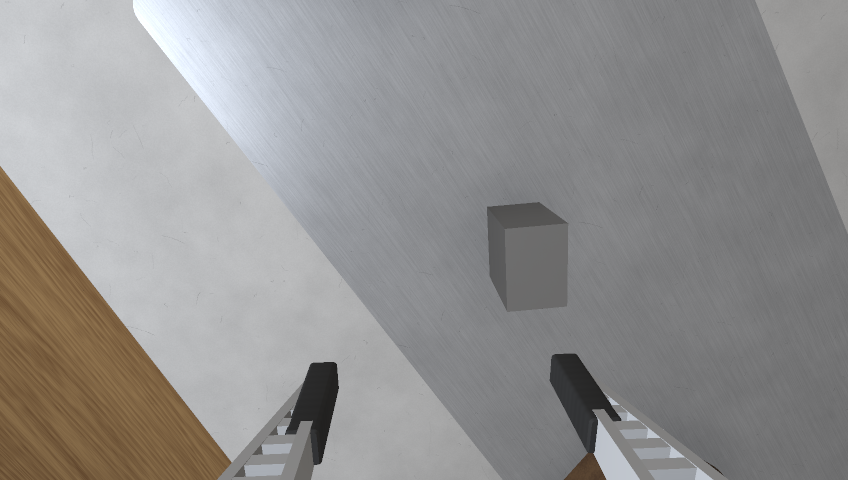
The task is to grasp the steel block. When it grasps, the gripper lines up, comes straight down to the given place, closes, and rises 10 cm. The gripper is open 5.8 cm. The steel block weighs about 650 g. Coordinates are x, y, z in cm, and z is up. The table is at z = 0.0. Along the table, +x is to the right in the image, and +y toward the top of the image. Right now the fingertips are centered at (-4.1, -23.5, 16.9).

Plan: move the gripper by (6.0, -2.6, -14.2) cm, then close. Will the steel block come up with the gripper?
Yes
